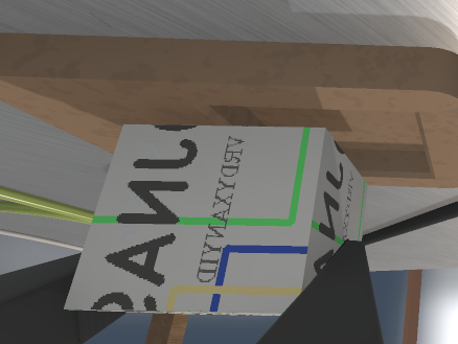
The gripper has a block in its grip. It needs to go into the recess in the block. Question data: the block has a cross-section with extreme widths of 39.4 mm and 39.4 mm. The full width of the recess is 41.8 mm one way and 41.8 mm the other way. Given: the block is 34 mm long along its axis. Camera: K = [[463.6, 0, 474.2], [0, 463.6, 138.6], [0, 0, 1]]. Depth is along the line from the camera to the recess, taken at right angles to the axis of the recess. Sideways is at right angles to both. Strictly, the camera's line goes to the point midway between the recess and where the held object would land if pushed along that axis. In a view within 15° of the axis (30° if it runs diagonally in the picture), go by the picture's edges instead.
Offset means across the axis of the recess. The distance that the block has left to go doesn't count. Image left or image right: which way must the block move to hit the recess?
Image right
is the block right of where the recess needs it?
no
